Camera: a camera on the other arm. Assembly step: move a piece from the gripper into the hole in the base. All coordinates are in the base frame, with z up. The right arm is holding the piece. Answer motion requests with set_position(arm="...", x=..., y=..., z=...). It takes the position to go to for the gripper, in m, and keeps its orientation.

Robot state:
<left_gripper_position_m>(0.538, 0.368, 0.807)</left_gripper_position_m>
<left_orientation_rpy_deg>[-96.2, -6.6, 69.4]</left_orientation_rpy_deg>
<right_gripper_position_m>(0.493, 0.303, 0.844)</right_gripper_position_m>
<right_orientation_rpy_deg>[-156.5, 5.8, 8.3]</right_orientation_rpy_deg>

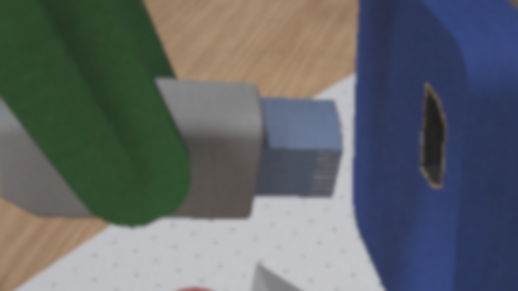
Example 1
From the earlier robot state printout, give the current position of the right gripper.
(0.493, 0.303, 0.844)
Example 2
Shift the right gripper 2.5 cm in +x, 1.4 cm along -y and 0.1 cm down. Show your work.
Now at (0.493, 0.303, 0.844)
Move by (0.025, -0.014, -0.001)
x: 0.493 + 0.025 = 0.518
y: 0.303 - 0.014 = 0.289
z: 0.844 - 0.001 = 0.843
=> set_position(arm="right", x=0.518, y=0.289, z=0.843)
